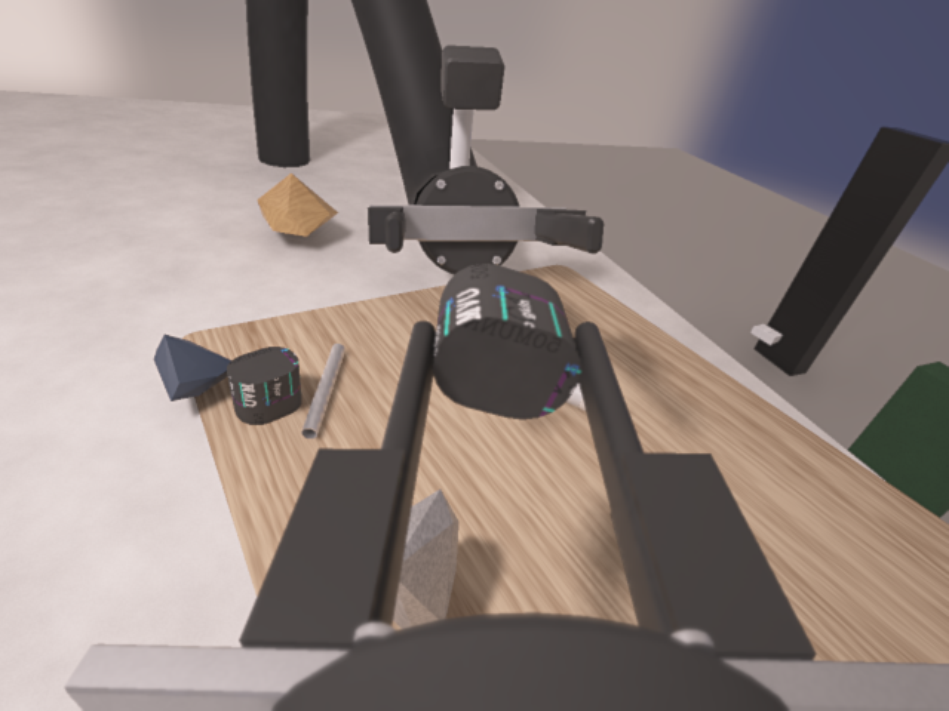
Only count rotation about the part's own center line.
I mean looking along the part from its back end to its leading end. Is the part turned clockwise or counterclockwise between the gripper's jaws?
Clockwise
